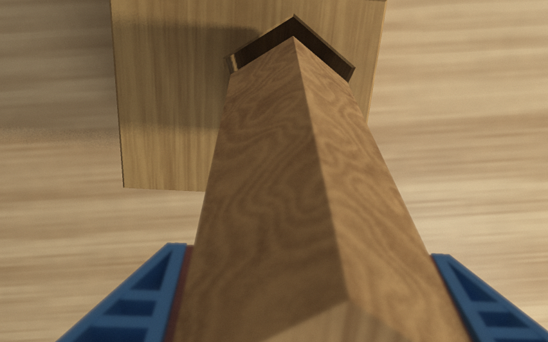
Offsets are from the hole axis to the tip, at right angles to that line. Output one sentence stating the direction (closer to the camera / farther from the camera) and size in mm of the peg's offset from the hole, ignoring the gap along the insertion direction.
The peg is 2 mm farther from the camera.
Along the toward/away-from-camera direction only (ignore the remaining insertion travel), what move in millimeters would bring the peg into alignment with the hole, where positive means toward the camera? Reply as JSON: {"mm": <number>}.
{"mm": 2}
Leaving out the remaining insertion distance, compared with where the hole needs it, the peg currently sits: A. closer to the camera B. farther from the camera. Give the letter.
B
